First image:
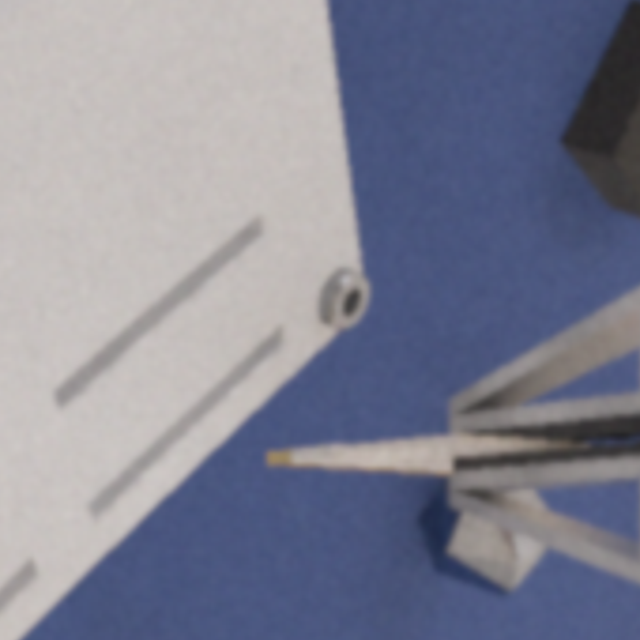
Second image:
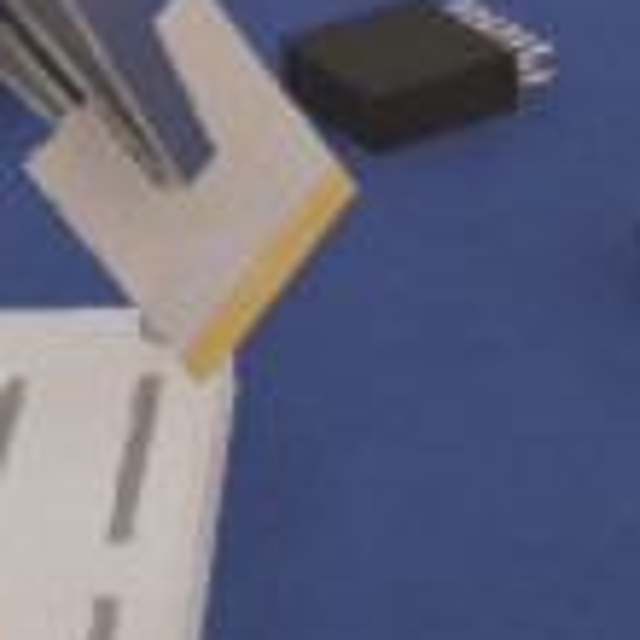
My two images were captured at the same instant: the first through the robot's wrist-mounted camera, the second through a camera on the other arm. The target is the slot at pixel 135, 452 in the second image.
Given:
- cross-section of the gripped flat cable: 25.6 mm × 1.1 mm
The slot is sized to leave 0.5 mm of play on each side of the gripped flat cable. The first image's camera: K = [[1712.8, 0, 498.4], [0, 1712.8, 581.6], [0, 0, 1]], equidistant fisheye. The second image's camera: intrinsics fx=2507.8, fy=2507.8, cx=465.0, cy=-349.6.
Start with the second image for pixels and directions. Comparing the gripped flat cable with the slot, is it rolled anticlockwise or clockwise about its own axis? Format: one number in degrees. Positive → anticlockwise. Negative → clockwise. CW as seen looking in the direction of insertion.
-40

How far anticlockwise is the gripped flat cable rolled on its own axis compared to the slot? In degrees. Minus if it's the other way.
-40

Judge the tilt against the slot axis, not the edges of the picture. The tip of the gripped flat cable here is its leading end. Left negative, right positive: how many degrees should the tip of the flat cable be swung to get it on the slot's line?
-32°

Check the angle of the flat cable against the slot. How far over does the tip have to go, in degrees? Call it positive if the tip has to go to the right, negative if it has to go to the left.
-32°

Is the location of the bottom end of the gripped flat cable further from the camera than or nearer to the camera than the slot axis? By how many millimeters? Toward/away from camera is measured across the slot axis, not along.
further, 12 mm

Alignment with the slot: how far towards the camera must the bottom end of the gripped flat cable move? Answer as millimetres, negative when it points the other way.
12

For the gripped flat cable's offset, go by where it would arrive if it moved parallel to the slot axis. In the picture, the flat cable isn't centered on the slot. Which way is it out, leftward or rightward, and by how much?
Rightward, 14 mm
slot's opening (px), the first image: (192, 419)
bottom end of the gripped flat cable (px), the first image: (378, 464)
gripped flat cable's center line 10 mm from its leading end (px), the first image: (444, 458)
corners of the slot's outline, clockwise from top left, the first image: (90, 504), (283, 325), (286, 343), (96, 522)
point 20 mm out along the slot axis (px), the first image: (371, 501)
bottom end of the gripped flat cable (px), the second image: (280, 282)
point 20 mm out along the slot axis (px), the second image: (123, 256)
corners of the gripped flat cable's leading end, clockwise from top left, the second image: (349, 188), (357, 187), (205, 384), (198, 384)
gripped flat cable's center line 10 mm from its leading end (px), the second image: (220, 205)
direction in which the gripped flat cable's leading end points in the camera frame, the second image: [0.54, 0.79, 0.27]
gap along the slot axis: 9 mm
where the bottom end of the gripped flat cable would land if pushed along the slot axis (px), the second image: (284, 368)
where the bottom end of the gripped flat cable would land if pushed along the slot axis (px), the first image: (304, 431)
